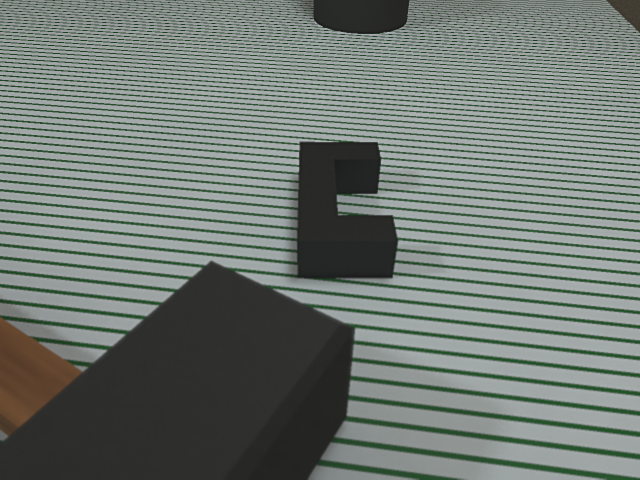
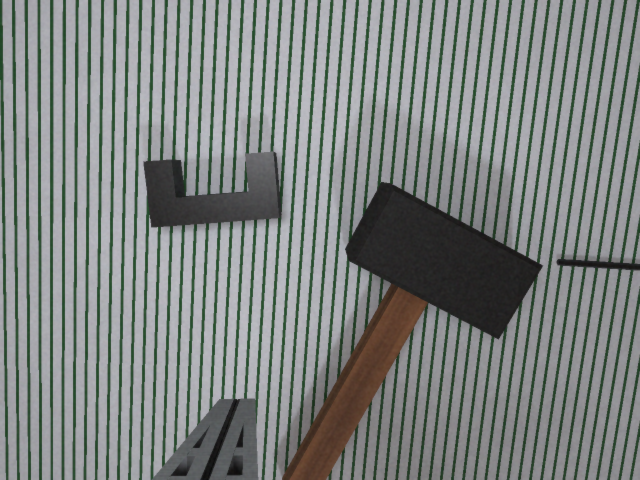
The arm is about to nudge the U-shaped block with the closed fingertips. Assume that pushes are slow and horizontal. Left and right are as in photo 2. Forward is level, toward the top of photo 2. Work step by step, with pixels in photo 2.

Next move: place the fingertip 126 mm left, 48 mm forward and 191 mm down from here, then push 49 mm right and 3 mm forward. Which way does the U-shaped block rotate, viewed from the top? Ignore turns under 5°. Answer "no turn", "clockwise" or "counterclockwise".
Center of mass: (215, 195)
Path: (91, 204) to (166, 199)
The line of the push goes through the center of mass.
That leaves almost no lever to turn it.
Answer: no turn
